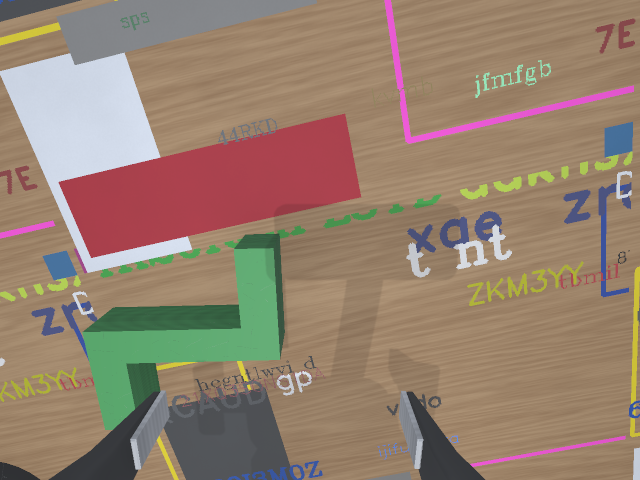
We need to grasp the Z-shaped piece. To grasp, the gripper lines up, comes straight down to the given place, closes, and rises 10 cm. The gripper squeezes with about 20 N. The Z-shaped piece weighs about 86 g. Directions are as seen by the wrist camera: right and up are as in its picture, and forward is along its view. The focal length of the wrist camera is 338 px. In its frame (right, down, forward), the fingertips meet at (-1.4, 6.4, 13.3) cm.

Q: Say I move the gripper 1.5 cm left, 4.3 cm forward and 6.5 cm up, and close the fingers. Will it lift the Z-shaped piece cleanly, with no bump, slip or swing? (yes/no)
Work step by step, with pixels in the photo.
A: Open fingertips: (177, 237) and (352, 238)
Their height above the table: 1.1 cm
Way in: clear.
The fingers overlap it by 1.7 cm from their tips.
Width at the pads: 1.8 cm
Once gripped, the pads press on it head-on.
Weight: about 86 g
Center of mass: (192, 332), 6.5 cm horizontally from the middle of where it's gripped
The pads can hold that.
Answer: yes

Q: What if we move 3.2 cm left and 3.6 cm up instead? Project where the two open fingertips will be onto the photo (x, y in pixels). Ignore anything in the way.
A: (85, 311) and (317, 312)

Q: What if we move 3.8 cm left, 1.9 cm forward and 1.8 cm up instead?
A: (102, 343) and (305, 344)
